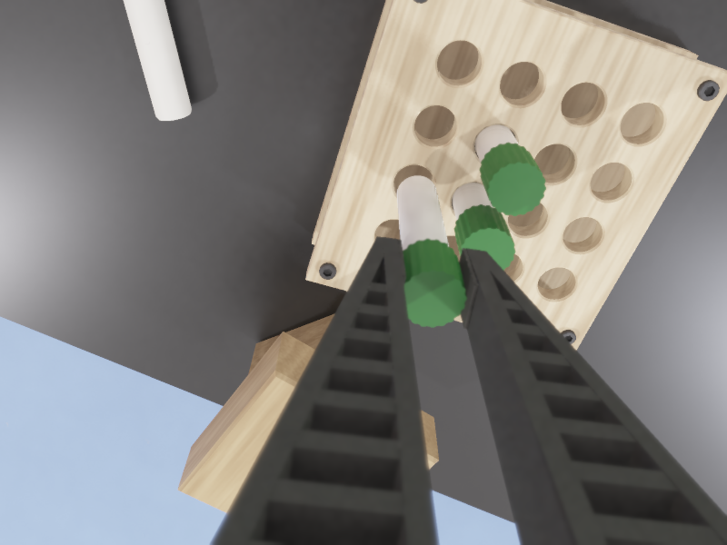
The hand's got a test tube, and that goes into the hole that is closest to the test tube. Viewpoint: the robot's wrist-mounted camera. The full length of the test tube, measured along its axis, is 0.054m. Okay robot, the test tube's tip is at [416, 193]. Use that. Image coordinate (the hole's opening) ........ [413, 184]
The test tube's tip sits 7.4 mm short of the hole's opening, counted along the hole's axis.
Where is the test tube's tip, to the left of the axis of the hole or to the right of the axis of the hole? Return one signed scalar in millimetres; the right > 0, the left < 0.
0
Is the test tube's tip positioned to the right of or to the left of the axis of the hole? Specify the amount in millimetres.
0 mm
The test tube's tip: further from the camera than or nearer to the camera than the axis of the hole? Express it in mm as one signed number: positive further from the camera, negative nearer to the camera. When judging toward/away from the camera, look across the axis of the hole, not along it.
-1
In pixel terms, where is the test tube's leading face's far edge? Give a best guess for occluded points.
[418, 209]
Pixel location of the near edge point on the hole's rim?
[411, 165]
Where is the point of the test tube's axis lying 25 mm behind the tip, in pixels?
[422, 234]
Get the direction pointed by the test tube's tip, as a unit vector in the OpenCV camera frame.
[0.01, -0.49, 0.87]
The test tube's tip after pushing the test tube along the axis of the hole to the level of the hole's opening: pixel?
[415, 182]
